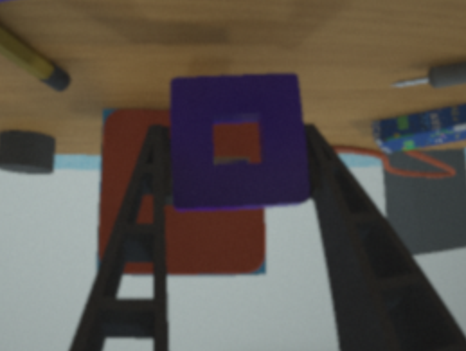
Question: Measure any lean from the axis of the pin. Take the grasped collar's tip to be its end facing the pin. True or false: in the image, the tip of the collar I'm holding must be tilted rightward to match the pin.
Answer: False

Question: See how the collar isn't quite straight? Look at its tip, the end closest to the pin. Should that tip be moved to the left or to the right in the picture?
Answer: Left

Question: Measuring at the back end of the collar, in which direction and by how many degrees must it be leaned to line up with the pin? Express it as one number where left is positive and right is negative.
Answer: -6.9°

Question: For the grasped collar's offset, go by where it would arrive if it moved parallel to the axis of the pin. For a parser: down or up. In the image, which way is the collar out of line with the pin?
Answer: up

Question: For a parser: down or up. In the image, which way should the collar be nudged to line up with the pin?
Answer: down

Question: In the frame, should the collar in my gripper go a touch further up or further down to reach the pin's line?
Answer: down
